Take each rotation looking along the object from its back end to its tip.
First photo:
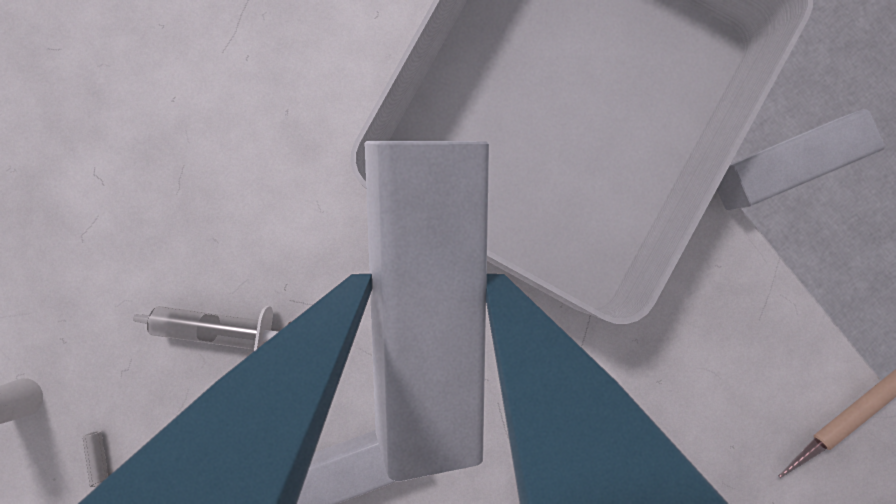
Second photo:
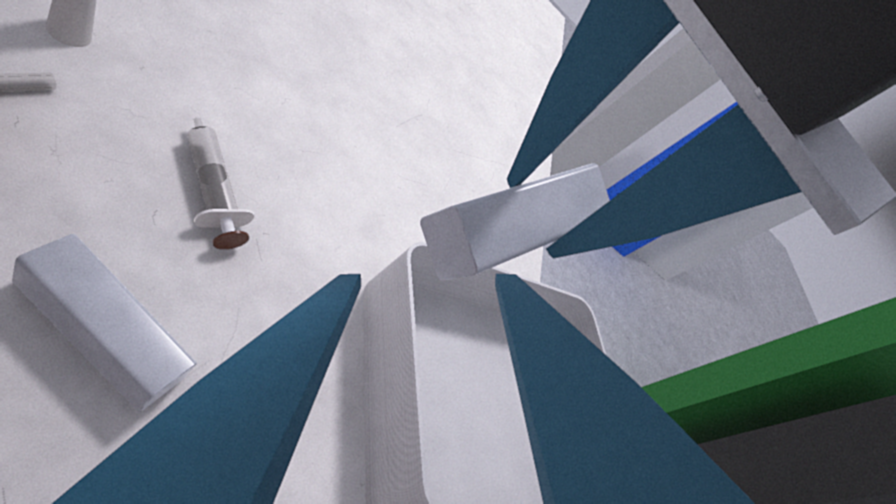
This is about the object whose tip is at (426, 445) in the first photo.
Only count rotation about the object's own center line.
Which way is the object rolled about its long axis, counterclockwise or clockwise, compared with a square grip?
counterclockwise
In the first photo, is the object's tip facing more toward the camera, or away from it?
away
